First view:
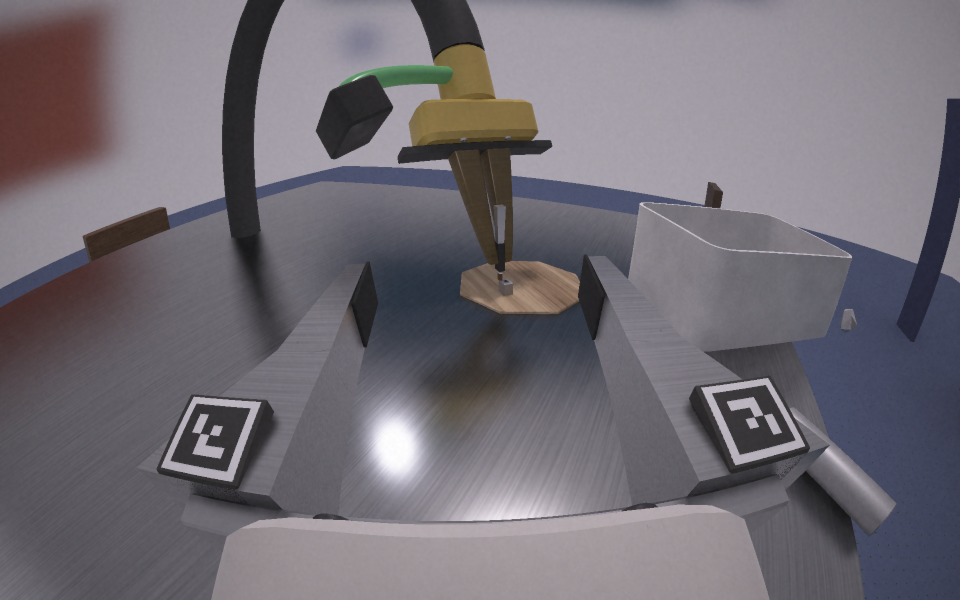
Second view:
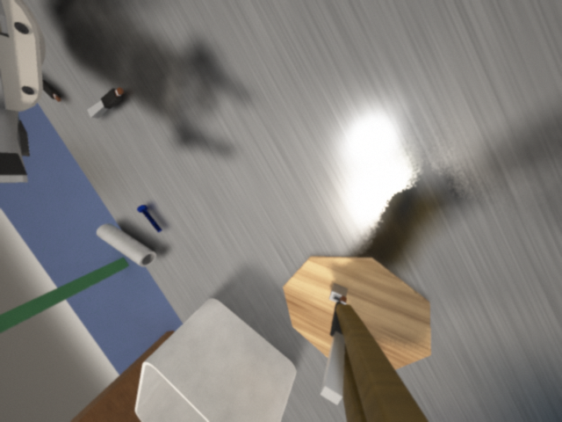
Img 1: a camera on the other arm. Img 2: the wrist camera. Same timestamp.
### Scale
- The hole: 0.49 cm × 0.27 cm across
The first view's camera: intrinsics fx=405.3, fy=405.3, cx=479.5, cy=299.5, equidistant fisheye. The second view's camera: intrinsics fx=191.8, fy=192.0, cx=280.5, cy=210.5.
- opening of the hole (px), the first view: (506, 281)
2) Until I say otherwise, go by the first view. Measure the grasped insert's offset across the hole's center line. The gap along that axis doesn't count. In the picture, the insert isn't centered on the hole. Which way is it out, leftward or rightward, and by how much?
Leftward, 4.5 mm
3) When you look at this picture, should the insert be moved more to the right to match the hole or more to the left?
right
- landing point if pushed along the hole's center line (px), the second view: (344, 297)
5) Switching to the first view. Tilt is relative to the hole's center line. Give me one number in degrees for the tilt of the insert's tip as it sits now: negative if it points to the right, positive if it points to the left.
-2°
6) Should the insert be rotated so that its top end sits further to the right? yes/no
yes
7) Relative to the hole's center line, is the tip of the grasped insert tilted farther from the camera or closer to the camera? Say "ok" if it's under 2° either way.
ok
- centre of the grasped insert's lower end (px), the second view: (343, 297)
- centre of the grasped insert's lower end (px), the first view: (499, 279)
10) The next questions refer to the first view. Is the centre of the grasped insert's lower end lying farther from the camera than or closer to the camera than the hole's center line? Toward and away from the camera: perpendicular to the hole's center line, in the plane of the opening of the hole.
farther
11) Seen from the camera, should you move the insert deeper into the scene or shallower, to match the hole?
Shallower
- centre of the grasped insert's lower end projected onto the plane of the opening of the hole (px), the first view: (499, 280)
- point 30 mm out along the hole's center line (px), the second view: (328, 340)
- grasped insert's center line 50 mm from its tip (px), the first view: (499, 212)
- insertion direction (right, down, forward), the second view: [0.41, -0.31, 0.86]
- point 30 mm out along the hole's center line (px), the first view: (507, 241)
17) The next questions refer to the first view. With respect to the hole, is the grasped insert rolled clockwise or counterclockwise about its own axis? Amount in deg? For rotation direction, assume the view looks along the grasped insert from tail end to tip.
Hard to tell from this view: somewhere between 31° clockwise and 10° counterclockwise. A closer look or another angle would help.
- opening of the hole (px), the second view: (337, 298)
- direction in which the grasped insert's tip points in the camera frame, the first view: [0.02, 0.90, 0.43]
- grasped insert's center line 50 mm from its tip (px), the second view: (332, 382)
